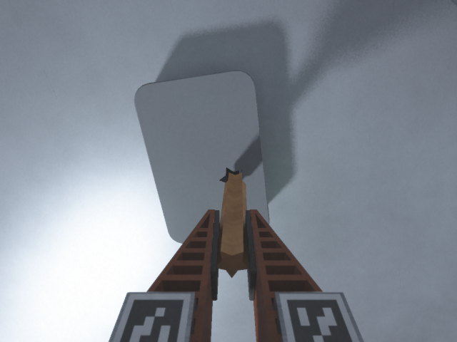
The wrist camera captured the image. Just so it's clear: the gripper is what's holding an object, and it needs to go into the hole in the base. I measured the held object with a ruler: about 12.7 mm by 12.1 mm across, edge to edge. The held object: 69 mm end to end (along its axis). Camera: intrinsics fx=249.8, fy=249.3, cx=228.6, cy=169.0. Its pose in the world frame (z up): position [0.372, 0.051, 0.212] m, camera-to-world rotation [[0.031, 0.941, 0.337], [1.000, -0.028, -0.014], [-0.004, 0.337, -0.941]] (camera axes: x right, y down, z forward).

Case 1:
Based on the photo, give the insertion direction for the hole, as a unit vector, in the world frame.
[0.00, 0.00, -1.00]
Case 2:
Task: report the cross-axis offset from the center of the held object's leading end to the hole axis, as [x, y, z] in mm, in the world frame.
[0.1, -1.9, 0.0]
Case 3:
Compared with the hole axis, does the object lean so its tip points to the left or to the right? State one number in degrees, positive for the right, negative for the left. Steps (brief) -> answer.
Tip at (235, 180)
50 mm back along its center line: (233, 230)
If it were straight, that would be at (237, 225)
The difference has a component of 4.6 px to the left
At about 2.38 px/mm, that's 4.6 / 2.38 = 1.9 mm
Its rear end leans asin(1.9 / 50) = 2° that way, so its tip points to the right
So: 2
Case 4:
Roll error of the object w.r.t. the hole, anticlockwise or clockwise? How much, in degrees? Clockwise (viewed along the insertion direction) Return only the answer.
10 deg anticlockwise
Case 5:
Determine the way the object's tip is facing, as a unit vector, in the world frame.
[-0.04, 0.04, -1.00]
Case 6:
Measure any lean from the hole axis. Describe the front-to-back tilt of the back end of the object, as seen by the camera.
Leaning away from the camera
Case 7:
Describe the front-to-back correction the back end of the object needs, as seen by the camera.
Leaning toward the camera
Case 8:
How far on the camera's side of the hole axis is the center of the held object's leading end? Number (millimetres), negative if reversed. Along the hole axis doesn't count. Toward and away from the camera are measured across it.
0.1
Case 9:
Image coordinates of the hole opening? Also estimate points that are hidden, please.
(232, 178)
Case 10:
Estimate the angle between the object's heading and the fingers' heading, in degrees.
9
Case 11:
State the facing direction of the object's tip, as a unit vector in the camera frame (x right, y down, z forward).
[0.04, -0.38, 0.92]
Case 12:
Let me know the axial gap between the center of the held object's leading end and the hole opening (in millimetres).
3.8
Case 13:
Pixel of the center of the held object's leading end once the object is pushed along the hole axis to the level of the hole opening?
(235, 178)
